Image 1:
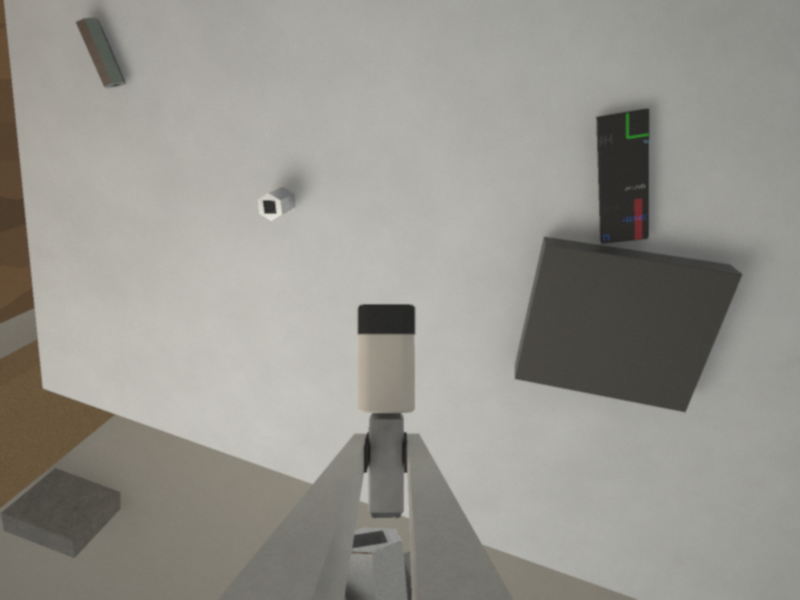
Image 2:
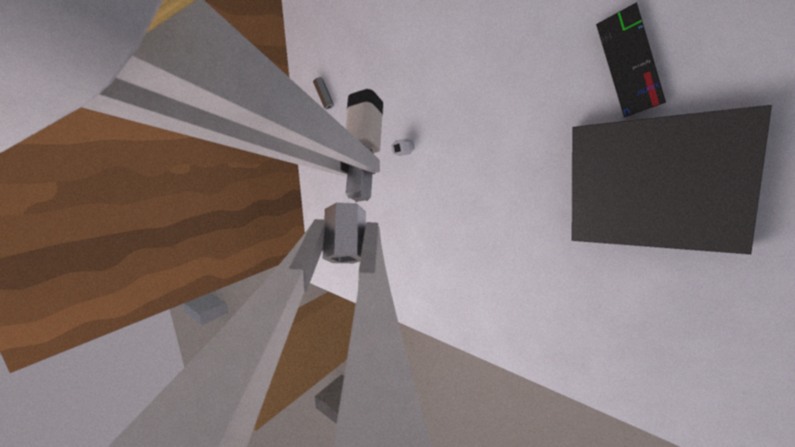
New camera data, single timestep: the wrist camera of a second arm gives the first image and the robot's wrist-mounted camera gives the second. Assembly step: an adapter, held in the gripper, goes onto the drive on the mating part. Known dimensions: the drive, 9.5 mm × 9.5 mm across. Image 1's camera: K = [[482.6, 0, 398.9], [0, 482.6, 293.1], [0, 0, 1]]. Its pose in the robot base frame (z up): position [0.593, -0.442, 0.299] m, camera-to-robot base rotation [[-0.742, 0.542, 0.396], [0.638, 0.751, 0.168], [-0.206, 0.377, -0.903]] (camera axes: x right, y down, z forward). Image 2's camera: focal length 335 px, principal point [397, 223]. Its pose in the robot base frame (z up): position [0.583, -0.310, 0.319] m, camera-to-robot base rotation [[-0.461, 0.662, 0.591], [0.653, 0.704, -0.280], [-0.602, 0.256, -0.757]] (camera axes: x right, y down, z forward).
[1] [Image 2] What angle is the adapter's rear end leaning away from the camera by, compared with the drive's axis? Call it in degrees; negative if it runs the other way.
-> -4
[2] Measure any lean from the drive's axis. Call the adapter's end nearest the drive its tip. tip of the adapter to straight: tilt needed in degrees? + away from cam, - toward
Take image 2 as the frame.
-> -4°
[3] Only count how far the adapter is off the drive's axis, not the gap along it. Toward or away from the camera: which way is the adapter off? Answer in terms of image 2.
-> Away from the camera
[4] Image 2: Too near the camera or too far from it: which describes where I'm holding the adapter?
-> Too far from it.
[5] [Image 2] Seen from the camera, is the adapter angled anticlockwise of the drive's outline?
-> No
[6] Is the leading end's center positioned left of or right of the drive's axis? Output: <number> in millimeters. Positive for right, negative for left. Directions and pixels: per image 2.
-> -5.6
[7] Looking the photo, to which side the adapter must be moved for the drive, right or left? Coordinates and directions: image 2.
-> Right
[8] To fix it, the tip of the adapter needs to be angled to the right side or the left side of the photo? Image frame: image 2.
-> It needs to be angled to the right side.
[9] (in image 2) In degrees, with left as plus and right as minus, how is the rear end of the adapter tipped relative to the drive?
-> -3°
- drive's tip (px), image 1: [386, 514]
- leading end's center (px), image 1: [367, 539]
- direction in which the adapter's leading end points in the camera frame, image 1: [-0.09, -0.99, 0.14]
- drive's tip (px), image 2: [358, 199]
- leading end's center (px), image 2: [345, 209]
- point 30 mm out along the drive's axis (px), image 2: [353, 260]
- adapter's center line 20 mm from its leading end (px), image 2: [344, 249]
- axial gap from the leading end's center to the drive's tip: 5.5 mm
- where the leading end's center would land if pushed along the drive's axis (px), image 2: [346, 198]
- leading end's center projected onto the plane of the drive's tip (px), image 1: [367, 517]
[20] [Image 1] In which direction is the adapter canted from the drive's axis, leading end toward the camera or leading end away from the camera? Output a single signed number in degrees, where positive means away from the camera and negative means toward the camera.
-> 1
